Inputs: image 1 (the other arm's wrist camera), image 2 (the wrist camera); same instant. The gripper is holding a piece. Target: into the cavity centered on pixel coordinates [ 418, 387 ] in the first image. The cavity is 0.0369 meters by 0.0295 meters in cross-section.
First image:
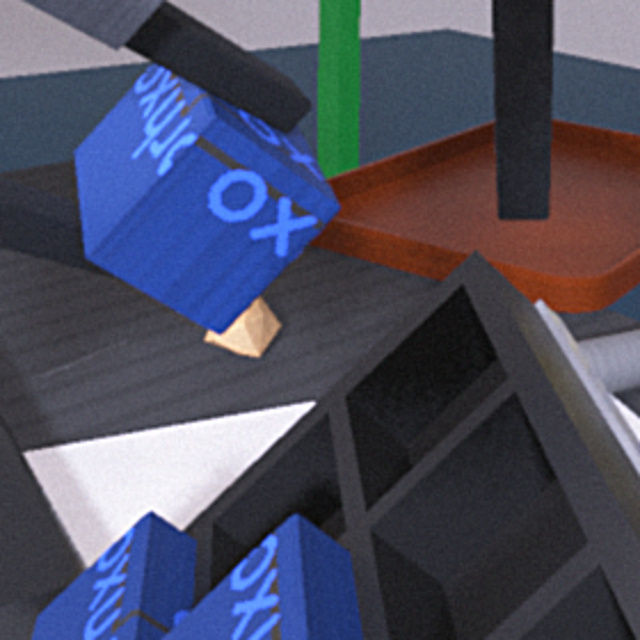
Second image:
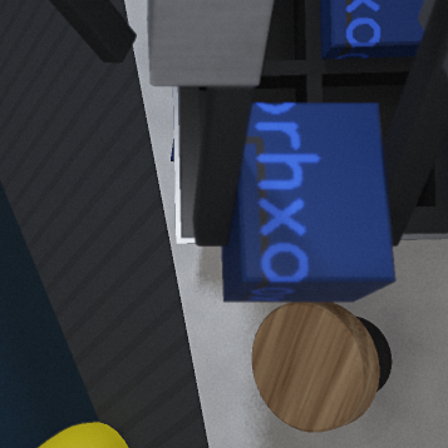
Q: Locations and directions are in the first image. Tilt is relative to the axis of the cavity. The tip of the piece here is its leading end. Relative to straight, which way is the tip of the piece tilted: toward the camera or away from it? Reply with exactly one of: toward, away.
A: away

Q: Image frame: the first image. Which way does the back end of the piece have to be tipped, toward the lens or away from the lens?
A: Away from the lens

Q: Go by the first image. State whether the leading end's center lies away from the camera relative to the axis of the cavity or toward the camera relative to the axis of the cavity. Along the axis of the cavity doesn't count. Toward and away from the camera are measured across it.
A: Away

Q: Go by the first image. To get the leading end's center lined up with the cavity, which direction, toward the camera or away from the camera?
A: Toward

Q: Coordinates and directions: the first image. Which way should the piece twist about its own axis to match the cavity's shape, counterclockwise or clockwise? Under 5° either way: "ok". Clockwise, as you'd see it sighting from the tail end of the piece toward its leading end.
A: ok

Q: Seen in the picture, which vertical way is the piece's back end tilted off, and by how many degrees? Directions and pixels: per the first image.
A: Down, 6°

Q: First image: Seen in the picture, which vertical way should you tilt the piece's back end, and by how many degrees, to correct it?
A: Up, 6°
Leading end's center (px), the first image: (262,221)
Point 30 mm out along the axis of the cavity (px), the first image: (284,272)
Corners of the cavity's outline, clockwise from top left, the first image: (344,395), (462,283), (508,377), (366,512)
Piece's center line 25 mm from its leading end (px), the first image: (143,140)
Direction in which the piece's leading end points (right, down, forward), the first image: [0.62, 0.52, 0.58]
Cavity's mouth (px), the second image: (253,143)
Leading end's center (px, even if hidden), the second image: (282,224)
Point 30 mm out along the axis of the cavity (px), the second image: (271,123)
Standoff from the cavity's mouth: 32 mm
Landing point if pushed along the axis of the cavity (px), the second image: (262,228)
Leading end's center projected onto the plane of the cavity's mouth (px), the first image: (392,334)

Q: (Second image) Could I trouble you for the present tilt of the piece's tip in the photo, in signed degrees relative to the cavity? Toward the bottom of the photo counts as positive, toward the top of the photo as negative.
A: +13°

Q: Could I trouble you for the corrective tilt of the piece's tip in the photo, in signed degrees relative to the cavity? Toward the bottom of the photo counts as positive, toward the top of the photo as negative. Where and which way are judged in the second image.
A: -13°
